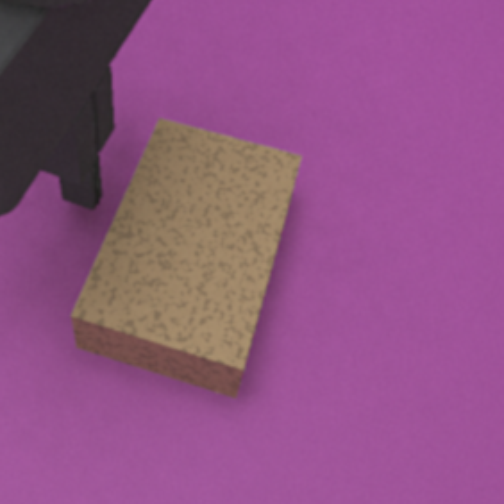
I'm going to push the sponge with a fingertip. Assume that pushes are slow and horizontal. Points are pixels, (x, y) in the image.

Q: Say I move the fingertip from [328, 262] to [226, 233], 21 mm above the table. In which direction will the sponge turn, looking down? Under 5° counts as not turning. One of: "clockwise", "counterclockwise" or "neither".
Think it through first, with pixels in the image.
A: In the image, it goes mostly left.
The center of mass is at [194, 247]. Projected to the push's height, it's at [195, 239].
The push's line passes above the center of mass.
Pushing left, above the center of mass, turns it counterclockwise.
Answer: counterclockwise
